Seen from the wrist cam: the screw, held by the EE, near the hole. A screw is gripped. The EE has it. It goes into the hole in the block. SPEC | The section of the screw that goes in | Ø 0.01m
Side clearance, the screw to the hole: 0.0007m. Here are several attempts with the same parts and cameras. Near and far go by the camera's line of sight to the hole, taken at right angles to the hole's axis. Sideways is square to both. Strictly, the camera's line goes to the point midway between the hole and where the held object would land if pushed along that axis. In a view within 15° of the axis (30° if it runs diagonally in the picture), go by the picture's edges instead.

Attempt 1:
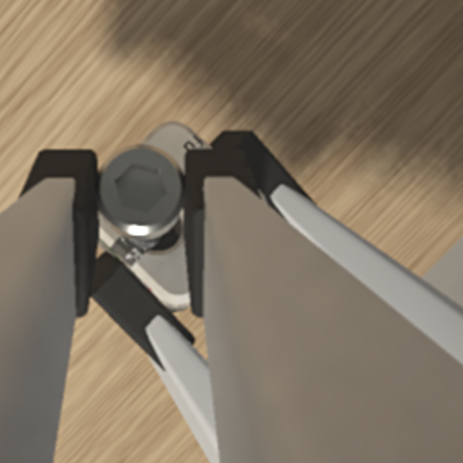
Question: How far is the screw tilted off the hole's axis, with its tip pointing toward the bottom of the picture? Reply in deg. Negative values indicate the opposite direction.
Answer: -1
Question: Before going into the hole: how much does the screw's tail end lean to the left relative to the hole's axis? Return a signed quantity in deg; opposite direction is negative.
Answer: -1
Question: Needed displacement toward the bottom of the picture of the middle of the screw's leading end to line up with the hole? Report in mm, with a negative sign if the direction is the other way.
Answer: -1.7

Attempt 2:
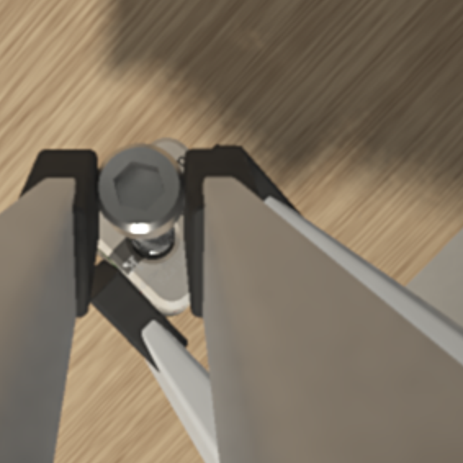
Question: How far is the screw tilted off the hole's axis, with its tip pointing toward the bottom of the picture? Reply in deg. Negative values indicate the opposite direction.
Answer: 0
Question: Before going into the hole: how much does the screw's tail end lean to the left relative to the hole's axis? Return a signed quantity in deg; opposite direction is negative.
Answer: 3
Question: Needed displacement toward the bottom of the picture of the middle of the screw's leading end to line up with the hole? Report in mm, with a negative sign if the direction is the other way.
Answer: -2.2

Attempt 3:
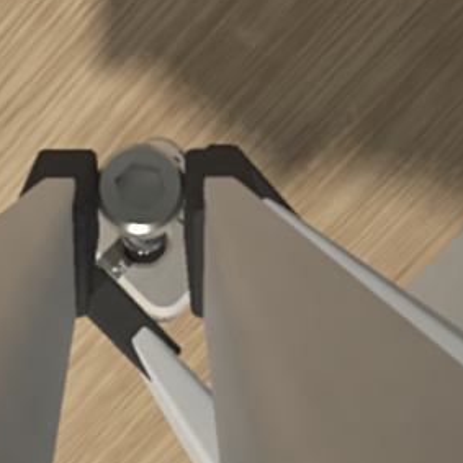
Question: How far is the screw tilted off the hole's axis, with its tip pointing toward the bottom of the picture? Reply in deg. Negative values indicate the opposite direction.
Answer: 0
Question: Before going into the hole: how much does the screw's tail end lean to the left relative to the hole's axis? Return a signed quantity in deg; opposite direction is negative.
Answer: 0
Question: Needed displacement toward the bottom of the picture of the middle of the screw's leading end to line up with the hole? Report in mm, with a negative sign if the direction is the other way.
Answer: 0.0

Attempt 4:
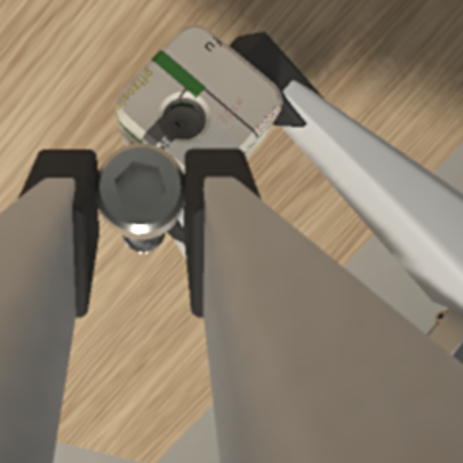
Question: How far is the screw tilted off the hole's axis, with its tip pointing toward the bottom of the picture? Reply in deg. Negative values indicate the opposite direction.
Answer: 3
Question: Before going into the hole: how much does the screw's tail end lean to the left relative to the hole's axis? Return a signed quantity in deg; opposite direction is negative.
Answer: 0
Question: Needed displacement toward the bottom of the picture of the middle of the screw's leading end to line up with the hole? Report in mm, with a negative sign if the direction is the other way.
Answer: -31.5

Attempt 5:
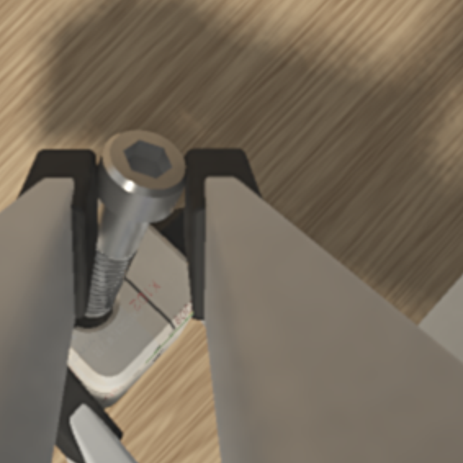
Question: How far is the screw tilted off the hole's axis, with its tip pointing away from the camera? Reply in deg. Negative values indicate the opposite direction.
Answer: -17
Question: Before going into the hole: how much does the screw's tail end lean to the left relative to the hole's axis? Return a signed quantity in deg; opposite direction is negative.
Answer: -7
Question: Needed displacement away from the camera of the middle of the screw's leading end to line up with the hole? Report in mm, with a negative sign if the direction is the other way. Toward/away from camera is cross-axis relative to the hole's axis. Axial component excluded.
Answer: 0.1

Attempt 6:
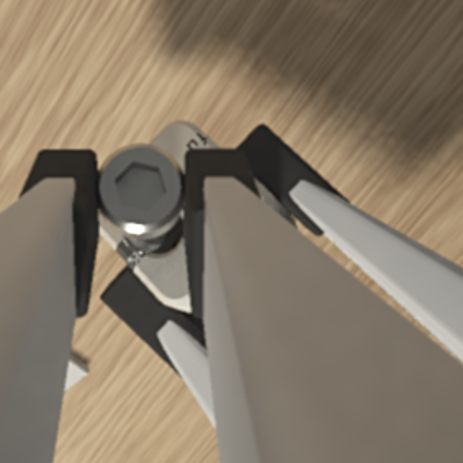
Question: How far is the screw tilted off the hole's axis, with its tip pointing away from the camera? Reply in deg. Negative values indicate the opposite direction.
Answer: 19
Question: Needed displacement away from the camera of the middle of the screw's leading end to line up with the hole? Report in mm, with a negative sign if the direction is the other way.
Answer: -1.4

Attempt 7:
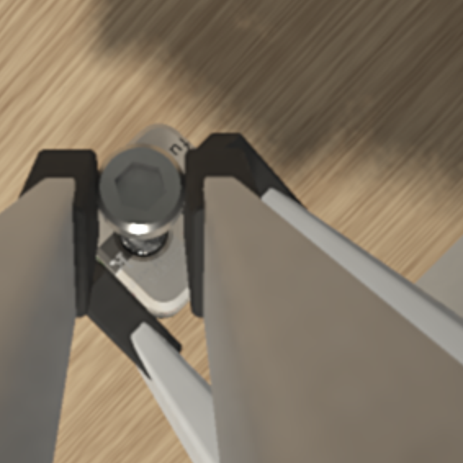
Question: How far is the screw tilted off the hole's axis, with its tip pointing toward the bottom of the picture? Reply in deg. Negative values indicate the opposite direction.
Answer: 0
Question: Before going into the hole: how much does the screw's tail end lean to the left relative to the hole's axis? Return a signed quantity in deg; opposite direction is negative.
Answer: 0
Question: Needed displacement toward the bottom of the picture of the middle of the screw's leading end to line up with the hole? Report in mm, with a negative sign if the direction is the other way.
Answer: -0.4

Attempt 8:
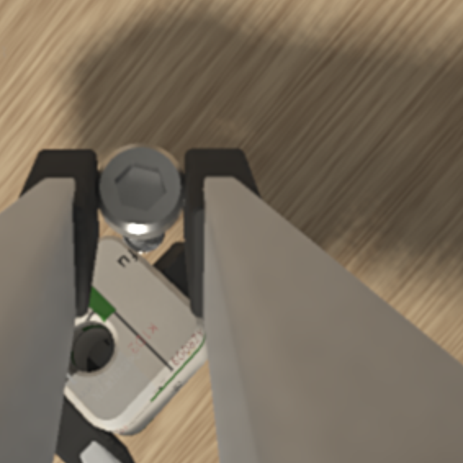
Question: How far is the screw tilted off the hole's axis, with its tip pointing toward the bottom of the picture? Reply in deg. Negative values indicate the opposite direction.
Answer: -7
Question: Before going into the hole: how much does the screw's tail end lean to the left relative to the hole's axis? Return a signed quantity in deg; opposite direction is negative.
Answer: -7
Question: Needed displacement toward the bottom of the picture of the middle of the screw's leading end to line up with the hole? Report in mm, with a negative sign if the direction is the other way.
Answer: 22.7
